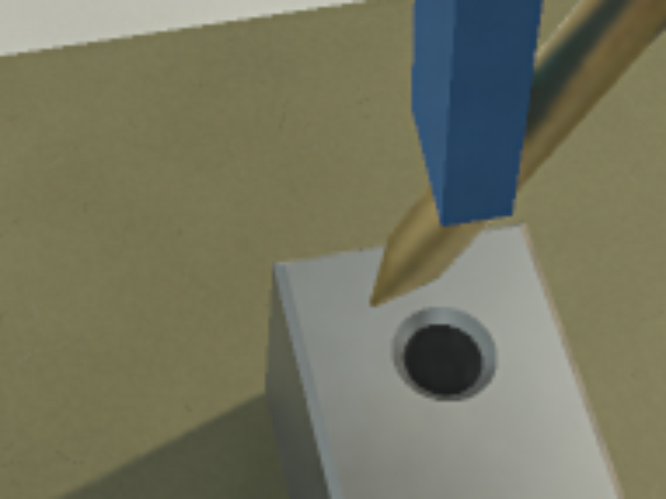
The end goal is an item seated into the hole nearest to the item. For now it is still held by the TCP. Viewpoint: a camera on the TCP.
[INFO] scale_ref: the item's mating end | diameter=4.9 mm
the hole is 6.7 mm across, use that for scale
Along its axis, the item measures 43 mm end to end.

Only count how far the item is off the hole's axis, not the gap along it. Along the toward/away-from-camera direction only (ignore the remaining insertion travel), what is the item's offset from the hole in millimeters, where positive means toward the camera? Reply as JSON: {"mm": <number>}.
{"mm": 3.4}

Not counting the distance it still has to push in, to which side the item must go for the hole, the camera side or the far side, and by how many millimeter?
To the far side, 3.4 mm.

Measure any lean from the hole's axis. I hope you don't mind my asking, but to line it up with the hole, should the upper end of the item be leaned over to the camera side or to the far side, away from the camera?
Camera side

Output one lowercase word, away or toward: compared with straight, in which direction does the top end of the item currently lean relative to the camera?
away

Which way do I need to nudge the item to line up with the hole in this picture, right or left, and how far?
Right, 6.4 mm

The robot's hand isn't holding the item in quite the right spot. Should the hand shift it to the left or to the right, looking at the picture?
It should shift it to the right.

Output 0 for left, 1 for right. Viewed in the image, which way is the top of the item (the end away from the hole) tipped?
1

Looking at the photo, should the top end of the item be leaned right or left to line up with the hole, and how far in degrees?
Left, 19°

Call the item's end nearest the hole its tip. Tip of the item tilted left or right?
Left
